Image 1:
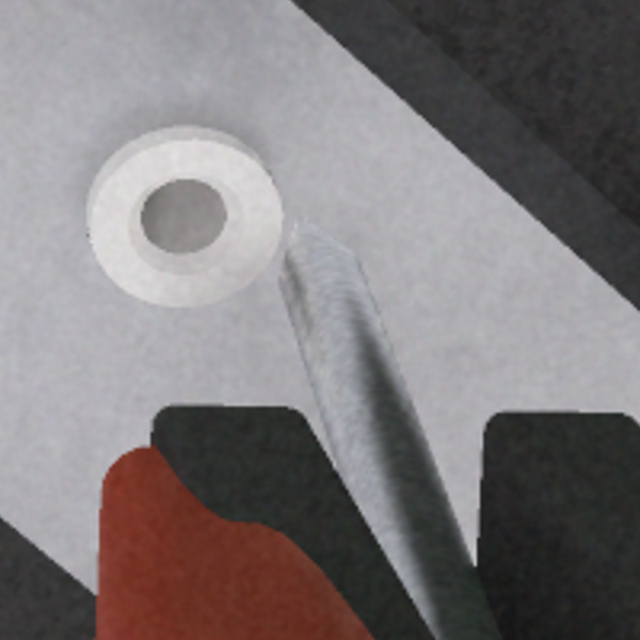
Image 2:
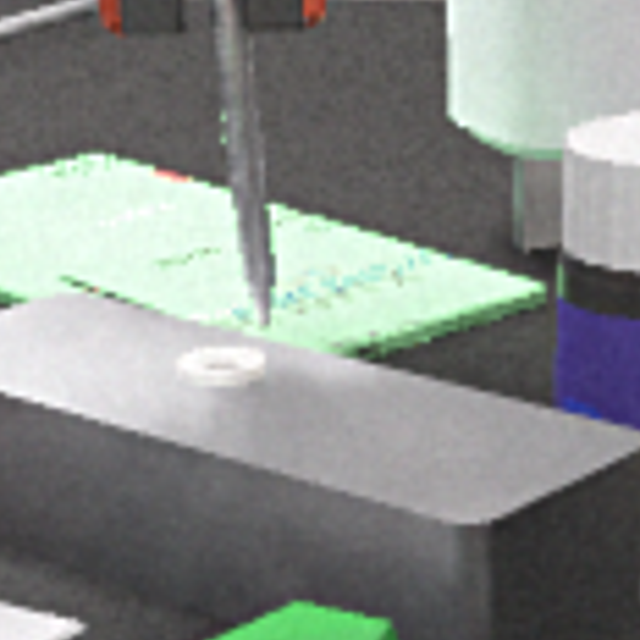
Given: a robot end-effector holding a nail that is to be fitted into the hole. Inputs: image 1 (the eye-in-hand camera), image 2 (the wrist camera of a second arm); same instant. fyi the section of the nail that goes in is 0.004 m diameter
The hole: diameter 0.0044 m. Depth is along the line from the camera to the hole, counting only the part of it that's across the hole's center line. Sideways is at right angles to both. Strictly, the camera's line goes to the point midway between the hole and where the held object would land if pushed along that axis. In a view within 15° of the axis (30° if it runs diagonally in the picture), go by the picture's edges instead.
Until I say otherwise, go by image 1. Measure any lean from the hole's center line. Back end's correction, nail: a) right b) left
a
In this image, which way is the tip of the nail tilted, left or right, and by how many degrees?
Right, 2 degrees
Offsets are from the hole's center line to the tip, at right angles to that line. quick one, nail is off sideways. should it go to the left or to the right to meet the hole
to the left
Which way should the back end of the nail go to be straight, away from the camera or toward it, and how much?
Away from the camera, 5 degrees.
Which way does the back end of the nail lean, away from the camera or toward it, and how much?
Toward the camera, 5 degrees.
